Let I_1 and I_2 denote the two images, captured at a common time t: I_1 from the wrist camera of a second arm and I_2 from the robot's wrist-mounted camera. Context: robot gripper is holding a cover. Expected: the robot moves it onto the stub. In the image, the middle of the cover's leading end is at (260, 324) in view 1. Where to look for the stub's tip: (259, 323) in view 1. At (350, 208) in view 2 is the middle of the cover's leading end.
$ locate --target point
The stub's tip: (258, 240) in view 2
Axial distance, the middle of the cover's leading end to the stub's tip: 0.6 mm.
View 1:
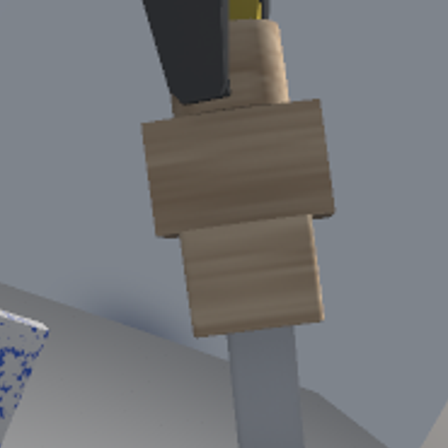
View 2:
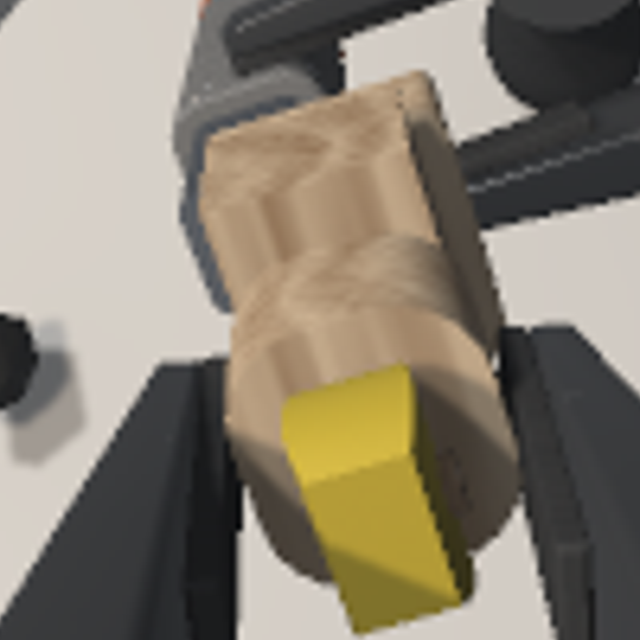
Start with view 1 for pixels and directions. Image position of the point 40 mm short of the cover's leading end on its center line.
(231, 110)

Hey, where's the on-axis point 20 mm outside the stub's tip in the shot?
(249, 221)

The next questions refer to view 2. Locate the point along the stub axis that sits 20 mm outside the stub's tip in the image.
(253, 309)

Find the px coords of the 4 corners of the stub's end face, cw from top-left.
(171, 201), (298, 157), (343, 278), (219, 320)

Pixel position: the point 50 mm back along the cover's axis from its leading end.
(372, 427)

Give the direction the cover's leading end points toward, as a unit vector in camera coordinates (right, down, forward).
[-0.04, -0.34, 0.94]

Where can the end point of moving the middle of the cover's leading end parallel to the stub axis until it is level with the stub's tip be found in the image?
(350, 207)

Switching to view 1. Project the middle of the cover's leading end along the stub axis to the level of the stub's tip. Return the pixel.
(260, 327)

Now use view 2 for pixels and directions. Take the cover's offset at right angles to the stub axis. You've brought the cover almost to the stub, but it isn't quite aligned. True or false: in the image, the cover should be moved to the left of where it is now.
True

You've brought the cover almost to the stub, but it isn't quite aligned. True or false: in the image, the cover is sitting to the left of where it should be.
False

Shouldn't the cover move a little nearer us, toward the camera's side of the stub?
No

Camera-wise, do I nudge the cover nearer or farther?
farther

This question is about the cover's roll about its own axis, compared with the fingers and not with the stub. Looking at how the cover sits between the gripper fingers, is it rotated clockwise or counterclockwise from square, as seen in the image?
Counterclockwise

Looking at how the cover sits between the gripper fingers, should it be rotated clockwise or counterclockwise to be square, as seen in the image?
Clockwise

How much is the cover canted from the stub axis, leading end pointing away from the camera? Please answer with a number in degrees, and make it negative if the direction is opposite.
-2

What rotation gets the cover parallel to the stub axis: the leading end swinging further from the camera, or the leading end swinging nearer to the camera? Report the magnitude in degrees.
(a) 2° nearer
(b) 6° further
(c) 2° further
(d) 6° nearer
c

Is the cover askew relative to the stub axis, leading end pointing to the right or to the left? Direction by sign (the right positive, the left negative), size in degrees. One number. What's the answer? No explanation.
0

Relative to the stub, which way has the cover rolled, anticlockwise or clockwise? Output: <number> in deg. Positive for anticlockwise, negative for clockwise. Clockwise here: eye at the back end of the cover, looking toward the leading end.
-2

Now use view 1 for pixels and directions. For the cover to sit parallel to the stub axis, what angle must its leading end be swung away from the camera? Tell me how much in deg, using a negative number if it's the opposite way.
0

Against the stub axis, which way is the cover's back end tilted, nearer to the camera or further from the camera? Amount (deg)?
0°
